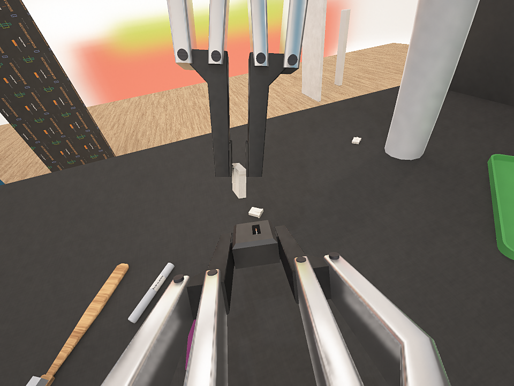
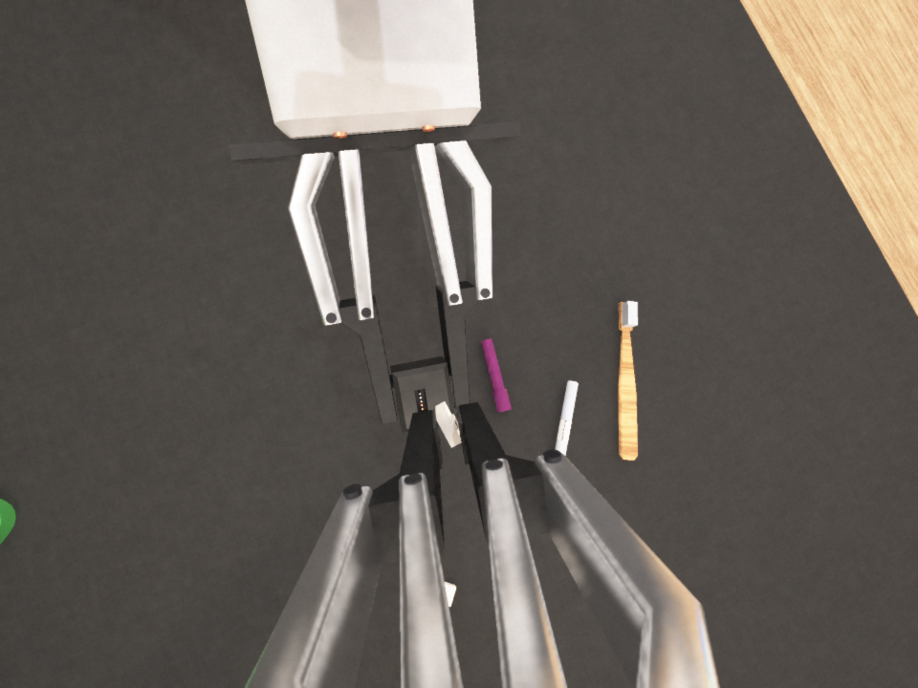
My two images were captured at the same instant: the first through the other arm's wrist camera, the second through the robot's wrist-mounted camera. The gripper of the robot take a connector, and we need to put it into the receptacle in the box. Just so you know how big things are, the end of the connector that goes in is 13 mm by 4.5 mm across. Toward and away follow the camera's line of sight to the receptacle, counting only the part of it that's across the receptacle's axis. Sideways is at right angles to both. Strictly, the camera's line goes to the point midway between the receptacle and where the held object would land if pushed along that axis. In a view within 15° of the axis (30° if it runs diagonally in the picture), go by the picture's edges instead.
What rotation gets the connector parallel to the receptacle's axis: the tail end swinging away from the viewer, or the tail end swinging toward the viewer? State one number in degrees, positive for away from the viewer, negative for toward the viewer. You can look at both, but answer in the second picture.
+10

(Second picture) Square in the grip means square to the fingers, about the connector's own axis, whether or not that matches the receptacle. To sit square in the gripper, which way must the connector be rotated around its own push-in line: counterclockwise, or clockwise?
It must be rotated clockwise, by 18 degrees.

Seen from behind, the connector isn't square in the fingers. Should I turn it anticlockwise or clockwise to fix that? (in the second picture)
clockwise

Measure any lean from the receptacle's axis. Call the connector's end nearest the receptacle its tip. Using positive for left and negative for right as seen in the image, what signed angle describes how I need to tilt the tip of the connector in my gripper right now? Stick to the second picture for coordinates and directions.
6°

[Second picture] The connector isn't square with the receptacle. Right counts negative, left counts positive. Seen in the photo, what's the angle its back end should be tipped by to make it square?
-6°

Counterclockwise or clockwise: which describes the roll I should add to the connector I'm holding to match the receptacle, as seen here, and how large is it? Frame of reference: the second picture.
Clockwise, 18°.

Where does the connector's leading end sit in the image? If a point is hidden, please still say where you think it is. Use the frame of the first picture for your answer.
[238, 194]

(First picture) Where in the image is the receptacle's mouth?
[256, 229]

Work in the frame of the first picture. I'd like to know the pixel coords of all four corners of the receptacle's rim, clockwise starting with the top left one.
[251, 225], [259, 224], [260, 233], [252, 234]

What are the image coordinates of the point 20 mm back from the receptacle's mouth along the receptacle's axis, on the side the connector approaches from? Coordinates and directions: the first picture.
[252, 201]

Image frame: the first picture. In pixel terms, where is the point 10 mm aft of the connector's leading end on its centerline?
[238, 179]

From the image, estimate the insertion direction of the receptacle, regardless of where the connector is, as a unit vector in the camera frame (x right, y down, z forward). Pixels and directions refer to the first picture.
[0.12, 0.95, 0.30]

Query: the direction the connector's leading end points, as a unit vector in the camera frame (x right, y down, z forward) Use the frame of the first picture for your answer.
[-0.03, 0.90, 0.43]

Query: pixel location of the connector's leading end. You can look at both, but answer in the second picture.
[446, 416]

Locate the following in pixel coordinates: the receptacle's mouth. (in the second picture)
[421, 402]

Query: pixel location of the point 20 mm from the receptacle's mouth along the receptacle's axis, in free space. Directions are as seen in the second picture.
[427, 418]

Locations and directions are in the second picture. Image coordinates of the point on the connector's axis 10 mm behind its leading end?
[447, 423]

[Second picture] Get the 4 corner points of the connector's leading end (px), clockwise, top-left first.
[435, 406], [444, 401], [458, 427], [449, 432]

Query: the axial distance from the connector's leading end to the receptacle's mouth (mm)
26.3

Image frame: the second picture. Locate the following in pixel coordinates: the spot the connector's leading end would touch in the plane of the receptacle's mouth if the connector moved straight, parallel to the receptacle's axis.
[436, 396]

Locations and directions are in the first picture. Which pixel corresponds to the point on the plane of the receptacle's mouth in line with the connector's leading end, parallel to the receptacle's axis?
[244, 232]
